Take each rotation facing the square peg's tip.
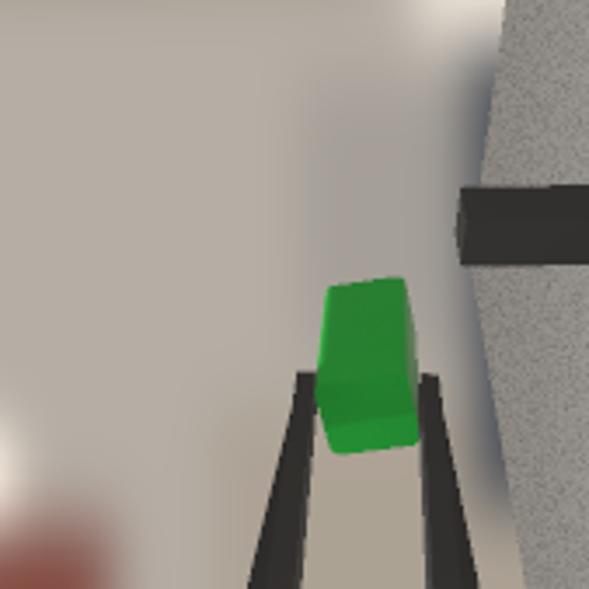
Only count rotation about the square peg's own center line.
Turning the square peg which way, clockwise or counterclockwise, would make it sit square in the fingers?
Counterclockwise
